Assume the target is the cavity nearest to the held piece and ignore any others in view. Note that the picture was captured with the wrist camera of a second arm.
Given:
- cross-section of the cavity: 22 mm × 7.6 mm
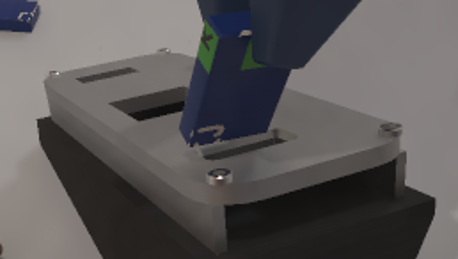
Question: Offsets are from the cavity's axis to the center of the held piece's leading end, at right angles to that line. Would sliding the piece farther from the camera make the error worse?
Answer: No
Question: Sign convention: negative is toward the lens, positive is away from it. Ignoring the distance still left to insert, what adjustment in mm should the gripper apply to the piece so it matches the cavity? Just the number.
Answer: 4.1
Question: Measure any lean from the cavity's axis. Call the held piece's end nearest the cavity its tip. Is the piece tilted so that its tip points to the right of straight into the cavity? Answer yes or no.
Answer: no
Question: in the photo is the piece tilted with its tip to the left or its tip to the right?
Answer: left
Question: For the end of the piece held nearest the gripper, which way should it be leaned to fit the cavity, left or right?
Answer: left
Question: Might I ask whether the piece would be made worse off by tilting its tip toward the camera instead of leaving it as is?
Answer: No
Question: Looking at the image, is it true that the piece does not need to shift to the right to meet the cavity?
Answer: No
